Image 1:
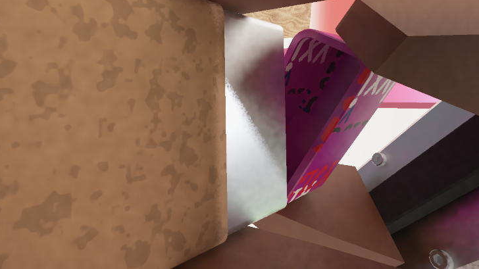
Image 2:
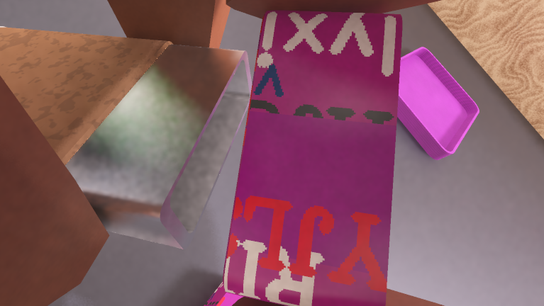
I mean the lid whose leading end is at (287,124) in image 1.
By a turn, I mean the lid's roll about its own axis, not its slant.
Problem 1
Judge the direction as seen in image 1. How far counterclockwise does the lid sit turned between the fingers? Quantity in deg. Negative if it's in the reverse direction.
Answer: 10

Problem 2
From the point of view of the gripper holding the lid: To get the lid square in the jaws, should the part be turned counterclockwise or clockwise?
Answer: counterclockwise
